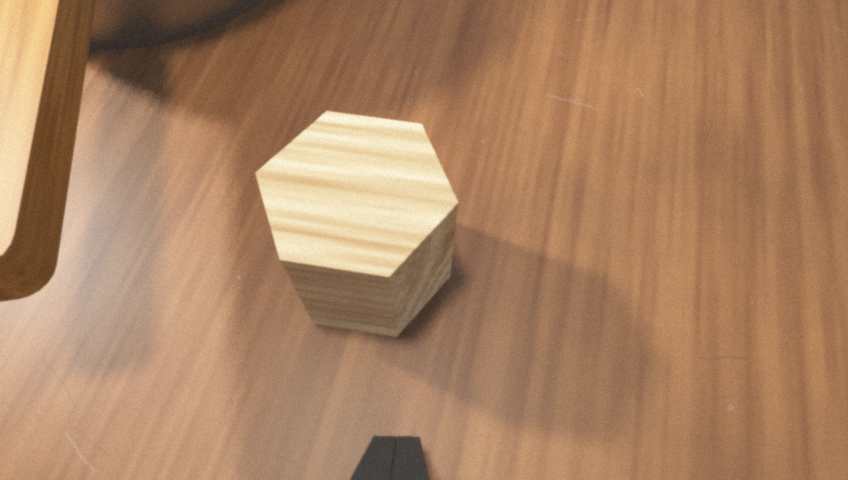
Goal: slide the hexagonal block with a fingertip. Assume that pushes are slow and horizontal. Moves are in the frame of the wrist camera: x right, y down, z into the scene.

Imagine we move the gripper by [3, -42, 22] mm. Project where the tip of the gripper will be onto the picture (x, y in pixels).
[411, 286]

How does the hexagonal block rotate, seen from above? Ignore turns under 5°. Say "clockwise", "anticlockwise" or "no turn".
anticlockwise

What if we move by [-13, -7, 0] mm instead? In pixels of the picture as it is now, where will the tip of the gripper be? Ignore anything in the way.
[343, 442]
